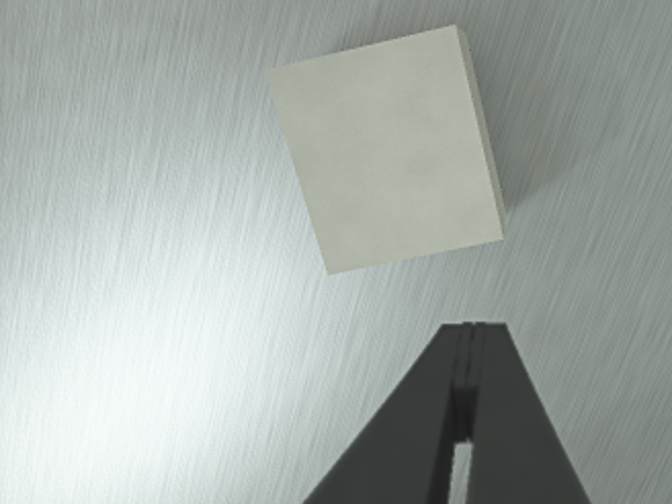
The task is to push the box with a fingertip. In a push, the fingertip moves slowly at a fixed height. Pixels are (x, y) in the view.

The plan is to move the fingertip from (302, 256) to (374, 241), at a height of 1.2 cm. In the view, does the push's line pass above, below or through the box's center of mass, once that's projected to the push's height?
Below it

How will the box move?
It slides, and turns counterclockwise by about 20° (seen from above).
